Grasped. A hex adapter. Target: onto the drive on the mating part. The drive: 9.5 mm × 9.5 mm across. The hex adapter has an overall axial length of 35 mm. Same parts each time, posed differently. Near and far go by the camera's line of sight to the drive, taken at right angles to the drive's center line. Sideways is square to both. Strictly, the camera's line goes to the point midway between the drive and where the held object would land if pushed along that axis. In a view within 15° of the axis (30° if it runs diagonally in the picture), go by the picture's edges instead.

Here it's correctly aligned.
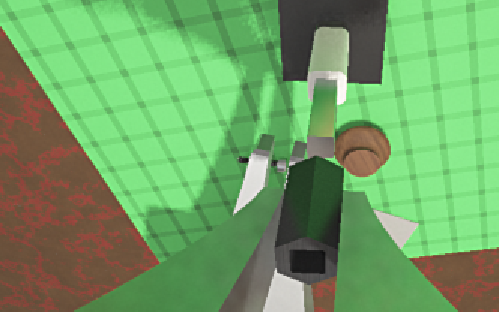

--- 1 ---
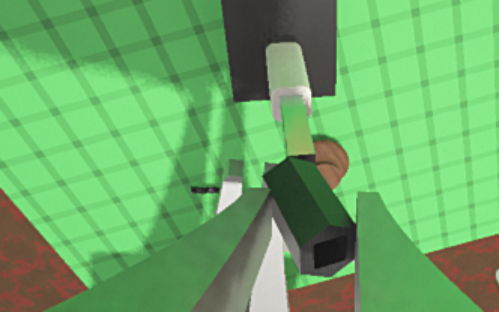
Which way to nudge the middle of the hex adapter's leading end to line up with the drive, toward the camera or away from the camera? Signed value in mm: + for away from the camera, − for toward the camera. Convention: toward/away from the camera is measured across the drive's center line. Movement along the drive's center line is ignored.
-0.3
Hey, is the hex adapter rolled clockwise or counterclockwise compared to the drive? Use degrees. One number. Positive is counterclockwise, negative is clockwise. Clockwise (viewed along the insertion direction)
0
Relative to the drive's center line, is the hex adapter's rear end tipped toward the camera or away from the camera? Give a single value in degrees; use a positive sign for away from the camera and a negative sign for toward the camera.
-1
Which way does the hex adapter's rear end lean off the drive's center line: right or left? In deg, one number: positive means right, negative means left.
+14
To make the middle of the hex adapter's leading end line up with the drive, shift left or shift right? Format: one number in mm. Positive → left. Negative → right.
-4.8
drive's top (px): [301, 166]
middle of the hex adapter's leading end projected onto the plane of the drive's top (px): [287, 168]

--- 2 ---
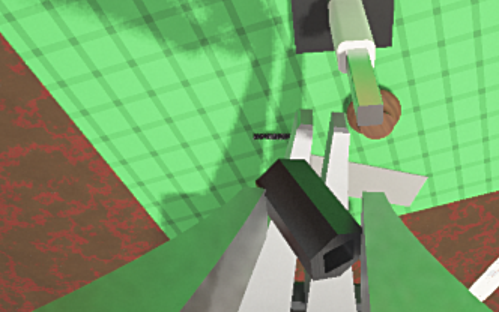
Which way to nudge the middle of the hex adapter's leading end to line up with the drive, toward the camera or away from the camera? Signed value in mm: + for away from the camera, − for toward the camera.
+3.2
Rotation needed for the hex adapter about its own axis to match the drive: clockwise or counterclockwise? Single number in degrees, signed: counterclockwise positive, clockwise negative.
-1
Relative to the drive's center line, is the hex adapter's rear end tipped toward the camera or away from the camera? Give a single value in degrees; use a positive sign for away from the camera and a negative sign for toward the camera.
+3
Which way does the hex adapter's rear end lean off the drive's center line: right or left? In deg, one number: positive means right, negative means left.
+25
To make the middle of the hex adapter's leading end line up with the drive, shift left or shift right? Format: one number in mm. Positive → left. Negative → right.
-33.4
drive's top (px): [370, 115]
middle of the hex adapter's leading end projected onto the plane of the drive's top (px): [279, 121]

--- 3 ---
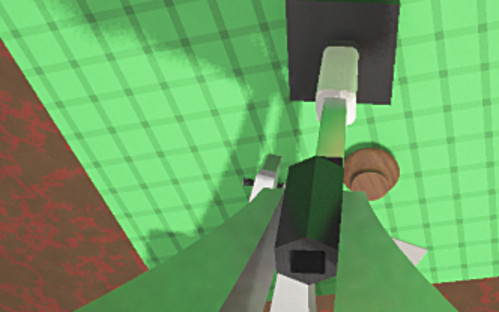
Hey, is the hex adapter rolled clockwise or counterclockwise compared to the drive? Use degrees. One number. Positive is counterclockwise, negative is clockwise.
0
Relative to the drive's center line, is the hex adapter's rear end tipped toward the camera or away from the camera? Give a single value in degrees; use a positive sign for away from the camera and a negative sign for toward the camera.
+3
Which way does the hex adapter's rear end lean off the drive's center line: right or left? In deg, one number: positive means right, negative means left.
+1
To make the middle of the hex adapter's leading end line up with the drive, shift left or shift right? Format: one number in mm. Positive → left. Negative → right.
-3.6
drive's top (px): [329, 168]
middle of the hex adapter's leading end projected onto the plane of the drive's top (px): [318, 167]

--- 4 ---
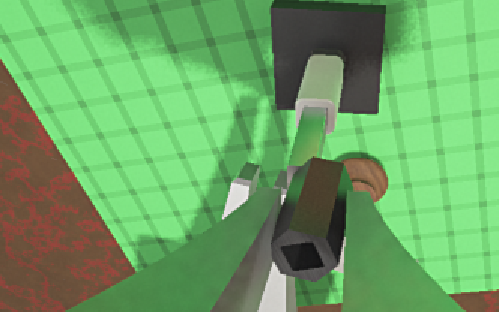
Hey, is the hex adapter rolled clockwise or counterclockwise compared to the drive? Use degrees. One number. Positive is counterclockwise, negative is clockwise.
+21
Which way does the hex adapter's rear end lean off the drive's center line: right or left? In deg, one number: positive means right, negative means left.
-4
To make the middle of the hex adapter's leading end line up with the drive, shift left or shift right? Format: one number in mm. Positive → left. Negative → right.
+7.4
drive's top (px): [301, 178]
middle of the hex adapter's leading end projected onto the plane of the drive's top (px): [324, 179]

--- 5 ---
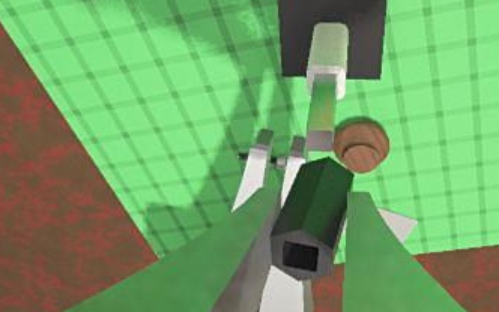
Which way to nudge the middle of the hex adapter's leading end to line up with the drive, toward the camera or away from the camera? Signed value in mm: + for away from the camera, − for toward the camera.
-1.8
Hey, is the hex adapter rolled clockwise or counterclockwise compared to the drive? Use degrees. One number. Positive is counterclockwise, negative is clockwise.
-4
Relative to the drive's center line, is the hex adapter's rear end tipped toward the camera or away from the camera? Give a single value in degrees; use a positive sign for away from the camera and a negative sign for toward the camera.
-3
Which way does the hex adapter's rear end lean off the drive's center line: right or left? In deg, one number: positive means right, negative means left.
-9
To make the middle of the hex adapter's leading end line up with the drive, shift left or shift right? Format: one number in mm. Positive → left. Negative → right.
+3.9
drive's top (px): [319, 141]
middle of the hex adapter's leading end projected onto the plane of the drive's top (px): [329, 146]

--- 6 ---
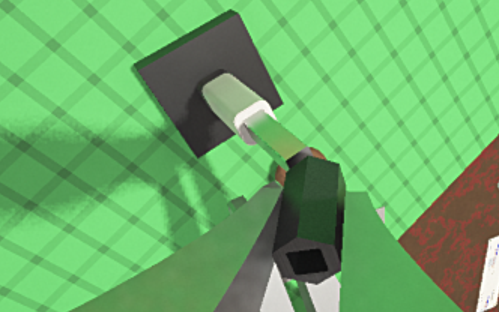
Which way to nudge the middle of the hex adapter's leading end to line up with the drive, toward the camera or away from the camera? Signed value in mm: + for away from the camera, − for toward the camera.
-1.5
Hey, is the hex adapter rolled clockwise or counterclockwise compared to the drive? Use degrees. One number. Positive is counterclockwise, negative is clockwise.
-6
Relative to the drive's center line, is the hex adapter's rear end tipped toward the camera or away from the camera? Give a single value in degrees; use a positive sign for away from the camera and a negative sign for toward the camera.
-12
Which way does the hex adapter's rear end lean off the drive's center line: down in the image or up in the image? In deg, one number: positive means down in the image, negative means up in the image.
+32
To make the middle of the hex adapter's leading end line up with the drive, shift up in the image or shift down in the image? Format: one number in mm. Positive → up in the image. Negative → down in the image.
+0.5
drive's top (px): [302, 163]
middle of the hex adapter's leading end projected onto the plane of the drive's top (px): [303, 167]

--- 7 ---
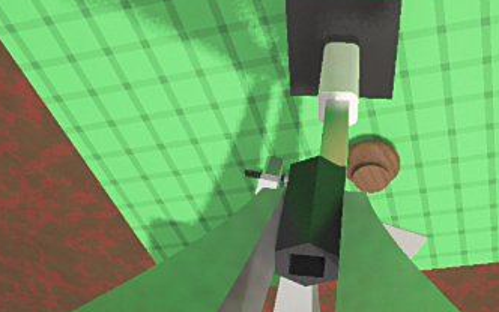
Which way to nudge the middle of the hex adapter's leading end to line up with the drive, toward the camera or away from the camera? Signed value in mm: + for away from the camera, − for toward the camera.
+3.2
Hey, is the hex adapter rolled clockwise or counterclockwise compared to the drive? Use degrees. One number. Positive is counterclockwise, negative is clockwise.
-4
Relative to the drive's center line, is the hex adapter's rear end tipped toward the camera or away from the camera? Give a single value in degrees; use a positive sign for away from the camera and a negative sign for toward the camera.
+3
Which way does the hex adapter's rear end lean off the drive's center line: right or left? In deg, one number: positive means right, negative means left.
0
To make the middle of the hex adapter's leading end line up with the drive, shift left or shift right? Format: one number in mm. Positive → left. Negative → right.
-4.8
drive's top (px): [332, 175]
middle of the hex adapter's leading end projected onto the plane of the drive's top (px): [318, 167]
